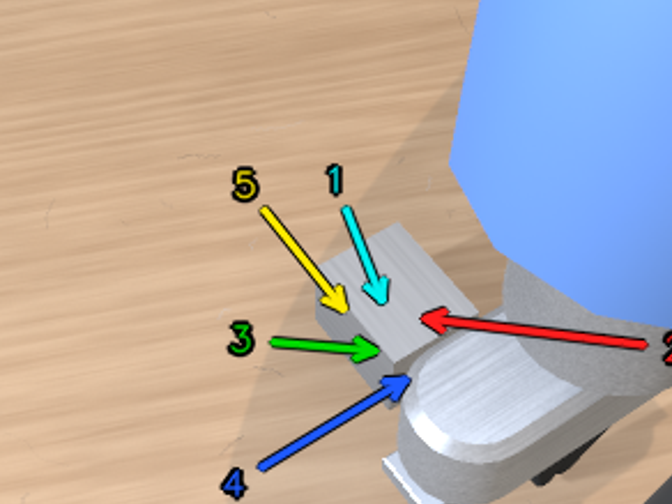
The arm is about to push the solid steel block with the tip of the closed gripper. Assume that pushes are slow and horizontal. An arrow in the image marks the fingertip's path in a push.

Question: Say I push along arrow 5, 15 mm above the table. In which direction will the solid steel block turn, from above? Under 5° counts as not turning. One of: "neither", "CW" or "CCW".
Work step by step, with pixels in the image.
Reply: The push goes from (264, 210) to (343, 308).
In the image, it goes mostly down.
The center of mass is at (393, 315).
The push's line passes left of the center of mass.
Pushing down, left of the center of mass, turns it counterclockwise.
Answer: CCW
